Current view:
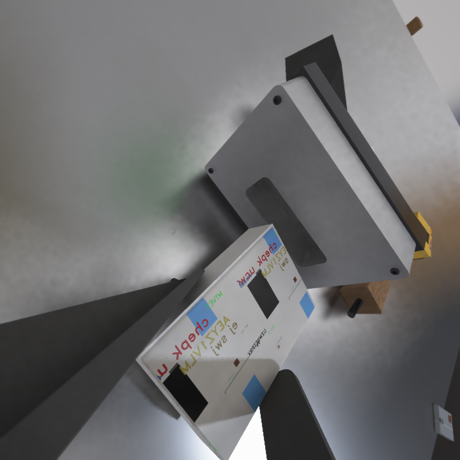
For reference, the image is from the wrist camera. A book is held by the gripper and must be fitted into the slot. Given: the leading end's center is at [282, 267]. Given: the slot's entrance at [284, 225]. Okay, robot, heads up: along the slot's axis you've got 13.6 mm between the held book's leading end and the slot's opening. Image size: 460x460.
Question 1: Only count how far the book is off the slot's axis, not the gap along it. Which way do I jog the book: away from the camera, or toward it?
toward
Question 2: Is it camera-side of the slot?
No.
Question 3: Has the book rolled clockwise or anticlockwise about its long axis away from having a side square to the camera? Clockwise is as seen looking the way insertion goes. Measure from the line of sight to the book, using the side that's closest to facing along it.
Clockwise
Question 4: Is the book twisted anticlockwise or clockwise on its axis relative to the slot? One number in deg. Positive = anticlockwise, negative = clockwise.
-10
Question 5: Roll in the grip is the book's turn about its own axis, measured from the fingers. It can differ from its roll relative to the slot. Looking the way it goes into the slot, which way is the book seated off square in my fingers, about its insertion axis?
Clockwise
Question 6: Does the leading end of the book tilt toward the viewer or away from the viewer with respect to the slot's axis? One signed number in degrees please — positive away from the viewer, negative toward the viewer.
1
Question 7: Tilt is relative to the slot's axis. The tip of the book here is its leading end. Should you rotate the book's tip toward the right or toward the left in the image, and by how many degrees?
Toward the left, 2°
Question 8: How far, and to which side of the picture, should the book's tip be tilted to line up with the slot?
2° to the left
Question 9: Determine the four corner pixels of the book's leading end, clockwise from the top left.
[248, 229], [272, 224], [316, 306], [290, 303]
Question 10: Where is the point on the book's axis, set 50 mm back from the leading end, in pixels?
[237, 324]
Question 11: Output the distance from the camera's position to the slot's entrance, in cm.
15.7 cm
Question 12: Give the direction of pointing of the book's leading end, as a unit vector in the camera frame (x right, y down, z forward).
[0.62, -0.52, 0.59]
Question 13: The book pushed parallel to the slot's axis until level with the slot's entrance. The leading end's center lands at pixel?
[291, 255]
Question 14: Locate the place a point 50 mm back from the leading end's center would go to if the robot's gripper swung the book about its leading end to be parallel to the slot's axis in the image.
[239, 327]
